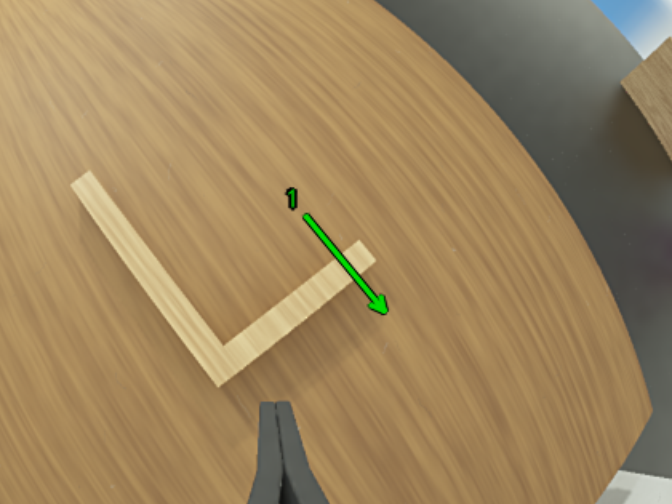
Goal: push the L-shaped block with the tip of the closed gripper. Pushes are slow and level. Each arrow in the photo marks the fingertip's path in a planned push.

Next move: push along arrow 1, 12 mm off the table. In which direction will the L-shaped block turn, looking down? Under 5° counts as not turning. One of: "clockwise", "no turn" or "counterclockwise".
clockwise
